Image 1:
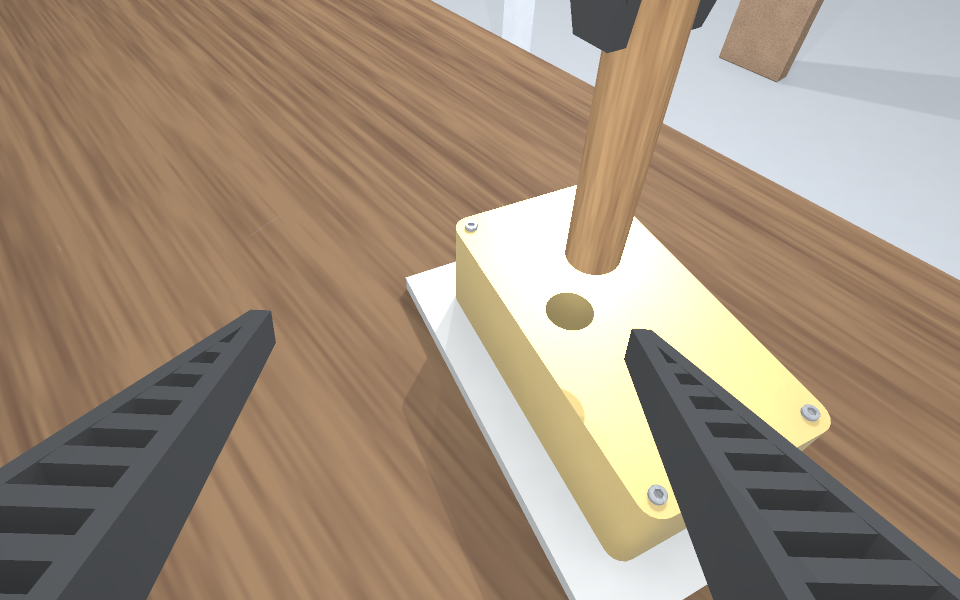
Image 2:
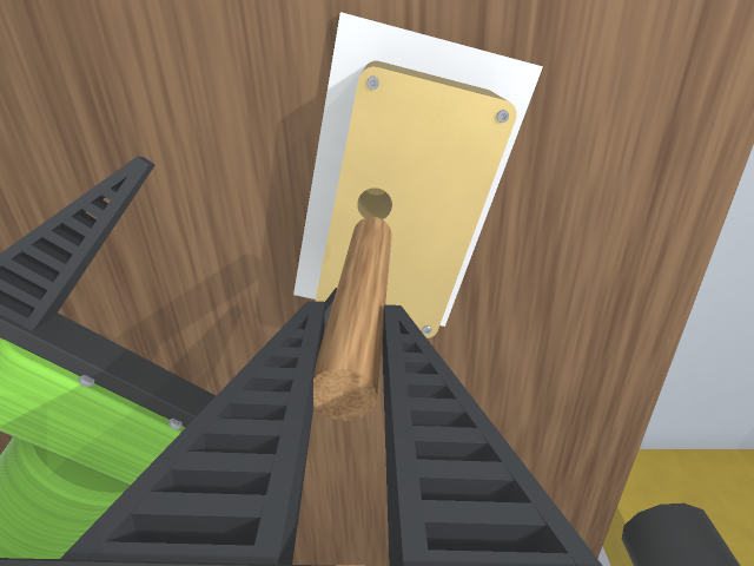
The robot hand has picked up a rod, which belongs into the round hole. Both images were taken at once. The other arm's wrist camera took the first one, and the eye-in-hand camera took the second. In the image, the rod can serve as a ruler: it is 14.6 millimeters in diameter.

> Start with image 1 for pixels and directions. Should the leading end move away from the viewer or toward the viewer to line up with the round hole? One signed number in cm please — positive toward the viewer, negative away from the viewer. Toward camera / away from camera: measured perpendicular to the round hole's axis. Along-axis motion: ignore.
-0.15

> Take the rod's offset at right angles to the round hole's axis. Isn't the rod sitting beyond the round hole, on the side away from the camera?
No
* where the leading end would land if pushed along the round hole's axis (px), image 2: [374, 210]
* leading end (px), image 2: [372, 235]
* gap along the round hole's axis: 2.64 cm
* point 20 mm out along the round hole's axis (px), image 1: [581, 265]
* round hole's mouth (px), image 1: [569, 310]
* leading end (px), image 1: [592, 254]

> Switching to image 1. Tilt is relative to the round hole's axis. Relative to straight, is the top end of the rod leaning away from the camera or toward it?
It leans 2 degrees toward the camera.

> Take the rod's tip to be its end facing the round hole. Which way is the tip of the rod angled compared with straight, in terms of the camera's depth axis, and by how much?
Away from the camera, 2°
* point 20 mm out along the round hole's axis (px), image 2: [373, 222]
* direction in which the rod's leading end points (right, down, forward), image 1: [0.00, 0.63, 0.78]
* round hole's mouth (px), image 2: [374, 204]
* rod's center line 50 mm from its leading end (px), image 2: [359, 305]
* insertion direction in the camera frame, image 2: [0.02, -0.49, 0.87]
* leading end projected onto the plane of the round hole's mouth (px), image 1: [575, 316]

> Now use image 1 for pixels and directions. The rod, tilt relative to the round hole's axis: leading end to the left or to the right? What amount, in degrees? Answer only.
right, 1°

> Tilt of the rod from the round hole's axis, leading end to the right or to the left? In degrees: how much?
right, 1°
